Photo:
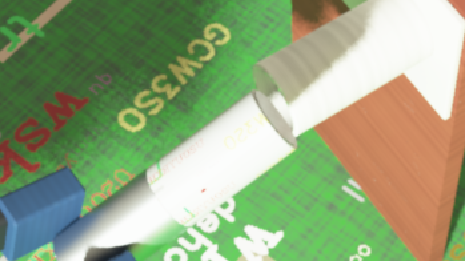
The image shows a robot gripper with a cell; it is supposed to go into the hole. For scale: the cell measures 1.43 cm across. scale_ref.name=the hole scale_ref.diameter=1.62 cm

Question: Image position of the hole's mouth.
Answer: (274, 101)

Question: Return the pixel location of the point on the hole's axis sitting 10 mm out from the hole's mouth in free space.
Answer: (236, 122)

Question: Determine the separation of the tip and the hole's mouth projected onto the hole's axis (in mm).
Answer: 12 mm

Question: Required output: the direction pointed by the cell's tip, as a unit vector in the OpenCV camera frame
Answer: [0.80, -0.59, -0.10]

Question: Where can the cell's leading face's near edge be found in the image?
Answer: (270, 123)

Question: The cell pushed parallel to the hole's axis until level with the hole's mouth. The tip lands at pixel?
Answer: (328, 87)

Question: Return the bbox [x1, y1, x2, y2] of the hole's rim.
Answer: [254, 69, 293, 132]

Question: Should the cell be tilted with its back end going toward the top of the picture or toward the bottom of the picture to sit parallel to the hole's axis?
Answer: Up

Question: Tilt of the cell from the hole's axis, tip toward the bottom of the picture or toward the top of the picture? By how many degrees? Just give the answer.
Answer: Up, 6 degrees

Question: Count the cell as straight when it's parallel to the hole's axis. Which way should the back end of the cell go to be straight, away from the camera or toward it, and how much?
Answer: Toward the camera, 27 degrees.

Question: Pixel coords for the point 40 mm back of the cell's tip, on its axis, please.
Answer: (115, 237)

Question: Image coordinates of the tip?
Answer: (276, 117)

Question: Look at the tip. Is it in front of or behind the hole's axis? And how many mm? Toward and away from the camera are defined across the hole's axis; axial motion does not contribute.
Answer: In front, 40 mm

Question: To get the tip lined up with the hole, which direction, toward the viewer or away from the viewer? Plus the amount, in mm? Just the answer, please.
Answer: Away, 40 mm
